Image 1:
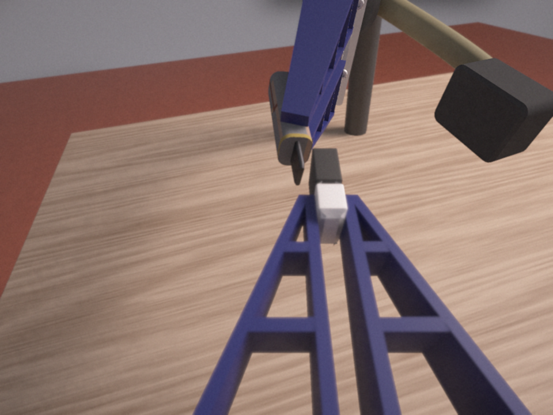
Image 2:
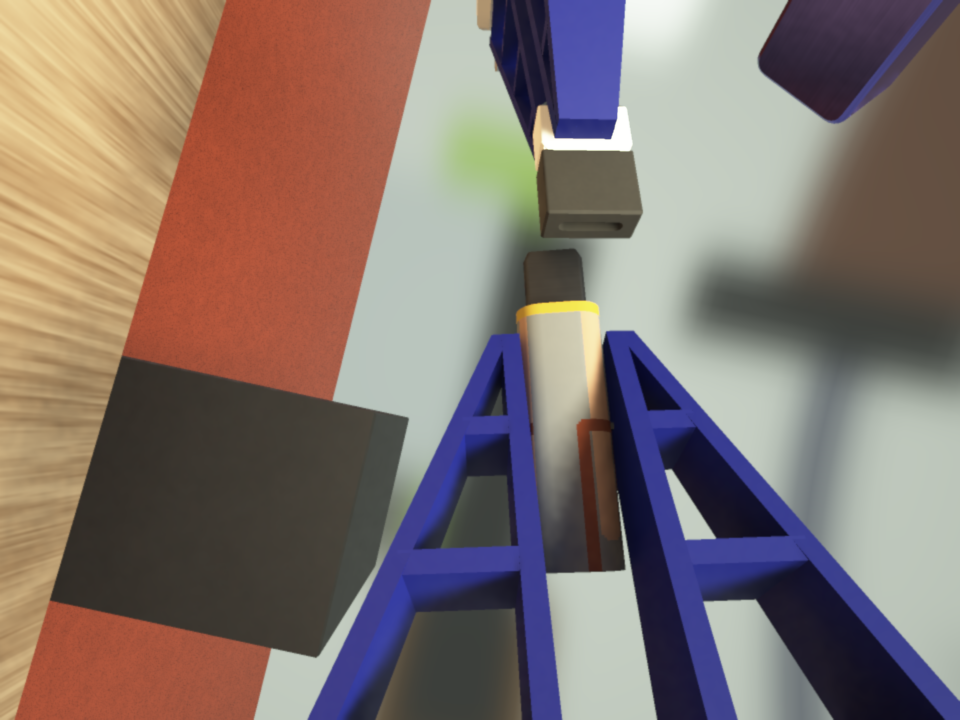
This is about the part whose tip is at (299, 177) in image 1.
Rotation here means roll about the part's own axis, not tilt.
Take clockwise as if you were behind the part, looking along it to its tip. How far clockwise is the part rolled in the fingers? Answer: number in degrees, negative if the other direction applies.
-6
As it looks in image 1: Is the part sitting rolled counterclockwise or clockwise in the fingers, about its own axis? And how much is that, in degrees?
6° clockwise
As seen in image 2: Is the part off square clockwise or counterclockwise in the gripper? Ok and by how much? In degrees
6° counterclockwise
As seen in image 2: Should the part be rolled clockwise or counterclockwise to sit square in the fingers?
Clockwise
